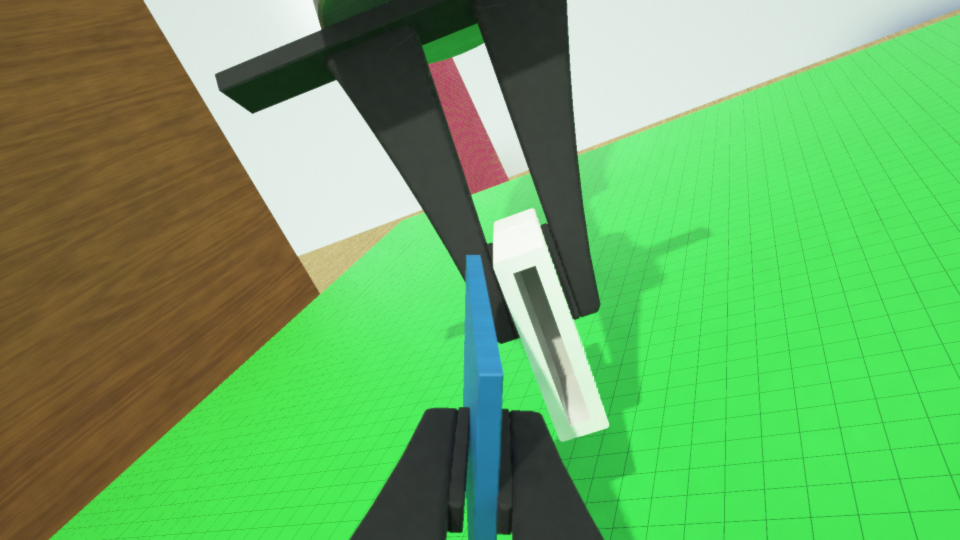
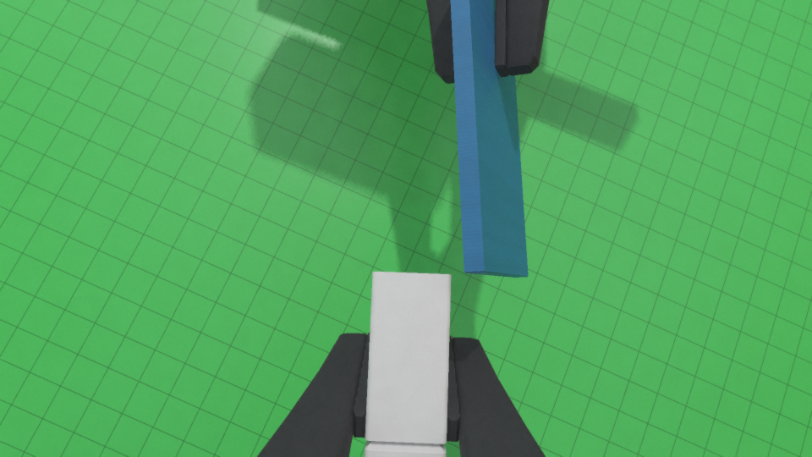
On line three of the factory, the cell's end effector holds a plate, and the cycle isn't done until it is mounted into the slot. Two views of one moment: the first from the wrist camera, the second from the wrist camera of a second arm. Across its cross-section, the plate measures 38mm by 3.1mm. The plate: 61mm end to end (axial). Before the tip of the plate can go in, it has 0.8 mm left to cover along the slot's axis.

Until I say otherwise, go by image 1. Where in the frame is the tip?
(471, 336)

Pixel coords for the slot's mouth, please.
(553, 348)

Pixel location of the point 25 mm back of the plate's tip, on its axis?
(475, 385)

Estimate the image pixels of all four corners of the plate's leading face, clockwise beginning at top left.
(466, 254), (480, 254), (475, 412), (462, 412)

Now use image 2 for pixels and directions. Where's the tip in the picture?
(501, 275)

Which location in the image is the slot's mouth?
(411, 278)

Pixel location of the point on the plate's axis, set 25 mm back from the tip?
(494, 142)

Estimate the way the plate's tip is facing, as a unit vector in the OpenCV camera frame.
[0.04, 0.99, -0.13]

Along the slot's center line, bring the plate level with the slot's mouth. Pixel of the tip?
(501, 279)

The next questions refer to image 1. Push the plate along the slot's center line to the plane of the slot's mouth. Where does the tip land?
(471, 335)

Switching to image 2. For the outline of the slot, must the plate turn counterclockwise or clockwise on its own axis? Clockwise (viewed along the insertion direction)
Counterclockwise

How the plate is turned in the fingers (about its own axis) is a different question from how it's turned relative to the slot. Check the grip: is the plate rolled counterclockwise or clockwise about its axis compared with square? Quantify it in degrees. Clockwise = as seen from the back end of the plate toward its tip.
0 deg

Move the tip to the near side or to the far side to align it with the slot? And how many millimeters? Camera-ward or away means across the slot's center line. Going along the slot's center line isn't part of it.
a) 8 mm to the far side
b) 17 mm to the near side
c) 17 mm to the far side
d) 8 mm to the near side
a

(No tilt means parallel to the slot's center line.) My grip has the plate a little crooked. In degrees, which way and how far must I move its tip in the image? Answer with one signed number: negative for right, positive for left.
4°

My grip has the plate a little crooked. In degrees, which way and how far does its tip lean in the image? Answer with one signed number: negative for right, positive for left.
-4°
